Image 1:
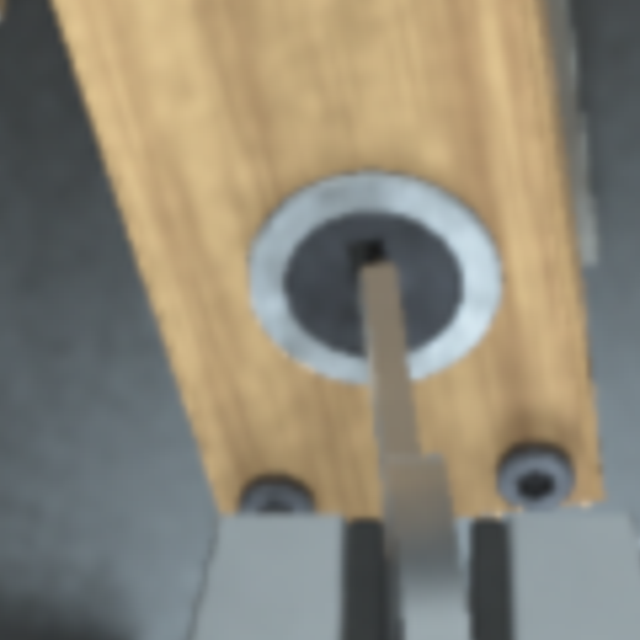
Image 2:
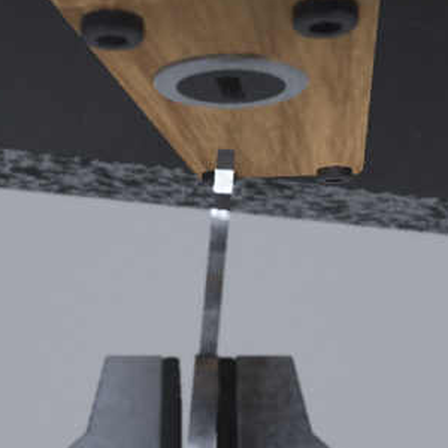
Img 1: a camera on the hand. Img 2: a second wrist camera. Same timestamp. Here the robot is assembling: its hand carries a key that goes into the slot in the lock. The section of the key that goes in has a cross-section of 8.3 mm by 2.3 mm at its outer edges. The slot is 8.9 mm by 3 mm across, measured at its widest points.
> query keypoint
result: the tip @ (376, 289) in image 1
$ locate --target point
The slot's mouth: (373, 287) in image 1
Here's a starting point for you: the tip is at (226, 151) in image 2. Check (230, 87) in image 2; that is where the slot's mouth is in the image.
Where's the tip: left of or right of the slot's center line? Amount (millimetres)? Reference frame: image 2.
Left, 0.6 mm

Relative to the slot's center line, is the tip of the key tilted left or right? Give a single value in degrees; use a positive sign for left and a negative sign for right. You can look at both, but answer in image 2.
-5

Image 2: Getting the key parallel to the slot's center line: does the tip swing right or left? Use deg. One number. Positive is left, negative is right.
5

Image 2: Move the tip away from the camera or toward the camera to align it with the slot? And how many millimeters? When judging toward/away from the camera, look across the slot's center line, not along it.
Toward, 4.9 mm

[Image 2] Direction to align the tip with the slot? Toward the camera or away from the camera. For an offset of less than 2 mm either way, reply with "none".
Toward

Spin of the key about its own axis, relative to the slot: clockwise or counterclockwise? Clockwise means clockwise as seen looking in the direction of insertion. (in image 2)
Clockwise

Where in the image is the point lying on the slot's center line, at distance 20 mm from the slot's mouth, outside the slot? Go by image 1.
(368, 453)

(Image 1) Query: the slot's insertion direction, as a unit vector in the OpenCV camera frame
[0.00, -0.68, 0.73]

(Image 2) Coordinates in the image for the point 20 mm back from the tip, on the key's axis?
(212, 298)

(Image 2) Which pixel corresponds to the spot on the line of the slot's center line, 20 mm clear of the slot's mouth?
(230, 242)

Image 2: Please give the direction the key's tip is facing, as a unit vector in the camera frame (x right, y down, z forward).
[0.09, -1.00, -0.03]

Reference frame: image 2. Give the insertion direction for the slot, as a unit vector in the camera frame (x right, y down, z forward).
[0.00, -1.00, -0.01]

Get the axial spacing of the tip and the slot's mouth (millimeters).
7.1 mm

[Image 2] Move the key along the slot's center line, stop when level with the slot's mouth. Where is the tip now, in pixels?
(226, 98)

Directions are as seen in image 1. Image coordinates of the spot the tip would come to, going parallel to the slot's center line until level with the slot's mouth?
(378, 234)

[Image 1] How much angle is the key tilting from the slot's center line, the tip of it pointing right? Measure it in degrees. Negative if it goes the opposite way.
-5

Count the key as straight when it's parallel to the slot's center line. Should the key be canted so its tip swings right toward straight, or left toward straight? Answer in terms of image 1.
Right

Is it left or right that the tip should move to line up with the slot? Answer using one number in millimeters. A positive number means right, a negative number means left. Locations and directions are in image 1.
-0.2
